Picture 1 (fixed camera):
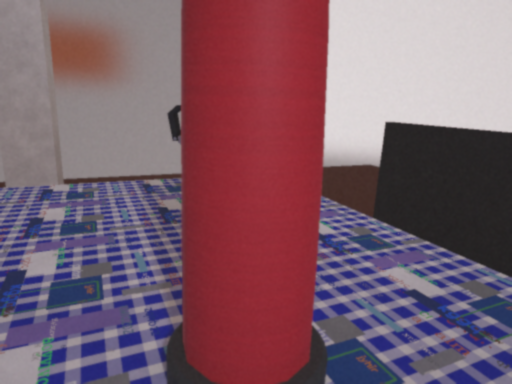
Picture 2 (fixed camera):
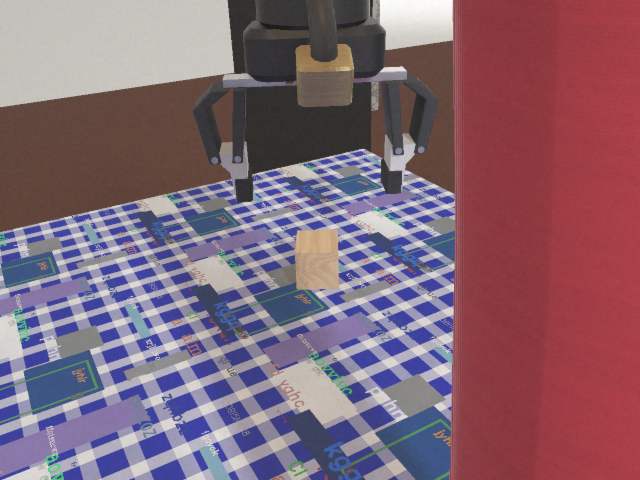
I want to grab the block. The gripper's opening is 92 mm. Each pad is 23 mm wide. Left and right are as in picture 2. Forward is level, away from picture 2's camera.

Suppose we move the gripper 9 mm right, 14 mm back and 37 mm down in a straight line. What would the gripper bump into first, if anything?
Nothing
